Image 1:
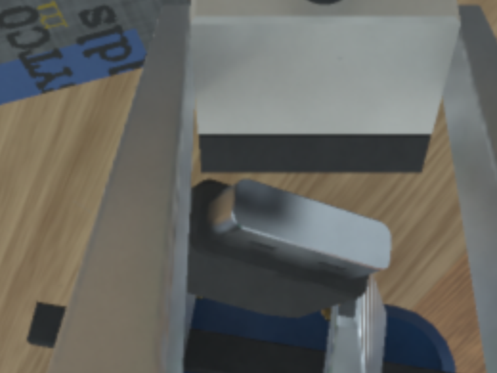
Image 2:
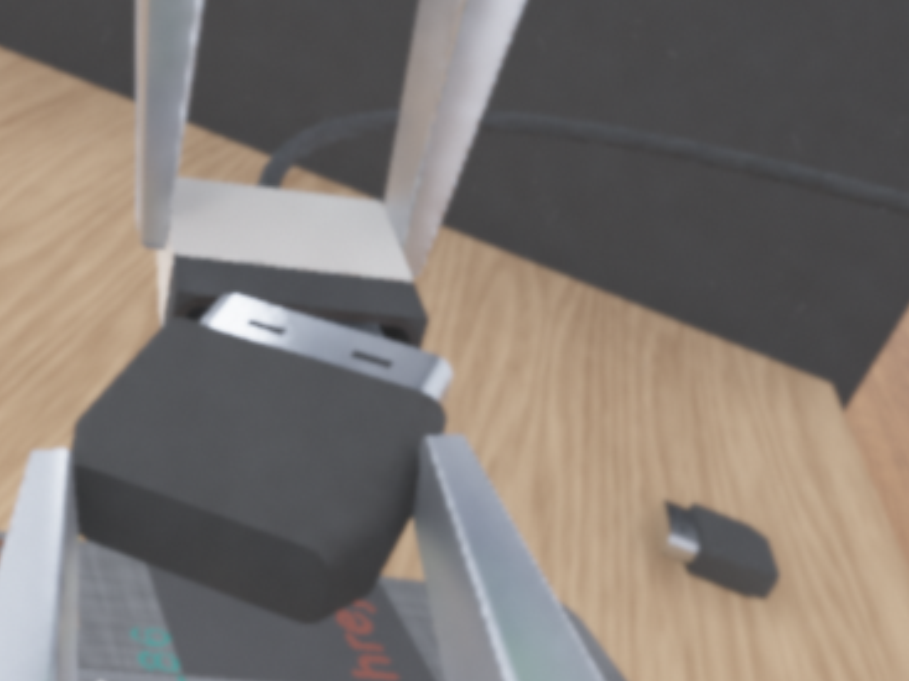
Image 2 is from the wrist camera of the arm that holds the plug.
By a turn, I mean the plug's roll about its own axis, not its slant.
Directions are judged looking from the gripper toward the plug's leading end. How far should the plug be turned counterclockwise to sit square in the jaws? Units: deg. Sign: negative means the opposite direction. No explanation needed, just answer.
2.5

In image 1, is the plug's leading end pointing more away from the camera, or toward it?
toward

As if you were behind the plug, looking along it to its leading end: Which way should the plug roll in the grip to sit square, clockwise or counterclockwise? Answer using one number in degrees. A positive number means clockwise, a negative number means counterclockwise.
-2.5

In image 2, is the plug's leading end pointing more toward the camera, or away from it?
away
